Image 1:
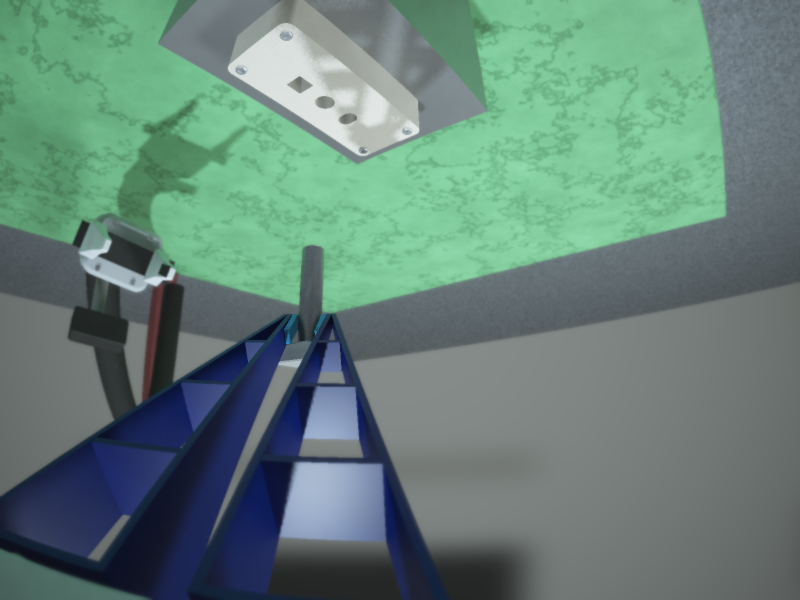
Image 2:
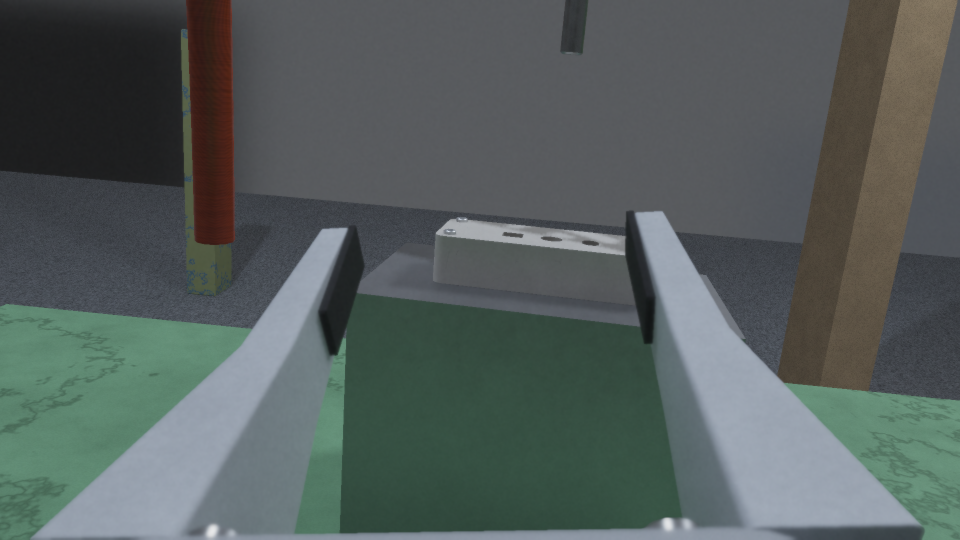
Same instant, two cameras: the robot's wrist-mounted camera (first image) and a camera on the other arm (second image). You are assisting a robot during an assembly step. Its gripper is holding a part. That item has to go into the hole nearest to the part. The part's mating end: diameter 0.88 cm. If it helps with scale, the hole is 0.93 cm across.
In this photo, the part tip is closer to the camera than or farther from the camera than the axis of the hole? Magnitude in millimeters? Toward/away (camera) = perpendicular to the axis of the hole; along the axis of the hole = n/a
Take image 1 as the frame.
0 mm
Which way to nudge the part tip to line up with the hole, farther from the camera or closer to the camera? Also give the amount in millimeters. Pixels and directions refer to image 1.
0 mm
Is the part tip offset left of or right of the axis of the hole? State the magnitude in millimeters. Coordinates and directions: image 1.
0 mm
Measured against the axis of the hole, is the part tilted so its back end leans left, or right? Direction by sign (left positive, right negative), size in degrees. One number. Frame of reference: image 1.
0
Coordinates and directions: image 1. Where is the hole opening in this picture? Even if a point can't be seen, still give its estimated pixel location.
x=324, y=102
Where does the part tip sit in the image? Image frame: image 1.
x=313, y=248
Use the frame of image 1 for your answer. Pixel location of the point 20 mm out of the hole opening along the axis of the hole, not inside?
x=321, y=136
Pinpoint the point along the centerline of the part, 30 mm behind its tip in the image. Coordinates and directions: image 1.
x=310, y=324
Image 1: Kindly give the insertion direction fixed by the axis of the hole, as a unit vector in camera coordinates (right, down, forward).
[-0.01, -0.96, 0.28]
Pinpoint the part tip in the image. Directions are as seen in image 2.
x=571, y=54
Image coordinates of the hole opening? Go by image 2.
x=551, y=238
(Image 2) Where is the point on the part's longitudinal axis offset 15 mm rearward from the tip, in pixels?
x=575, y=13
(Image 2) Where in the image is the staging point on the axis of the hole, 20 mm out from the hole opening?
x=556, y=190
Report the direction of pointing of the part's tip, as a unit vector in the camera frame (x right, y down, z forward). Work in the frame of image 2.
[-0.08, 0.96, 0.25]
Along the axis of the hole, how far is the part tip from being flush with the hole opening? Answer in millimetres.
73 mm
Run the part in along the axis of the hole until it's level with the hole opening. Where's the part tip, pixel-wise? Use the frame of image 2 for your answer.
x=551, y=239
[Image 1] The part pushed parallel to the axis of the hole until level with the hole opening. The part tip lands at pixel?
x=324, y=102
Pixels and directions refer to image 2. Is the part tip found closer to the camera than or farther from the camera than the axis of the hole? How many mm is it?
0 mm
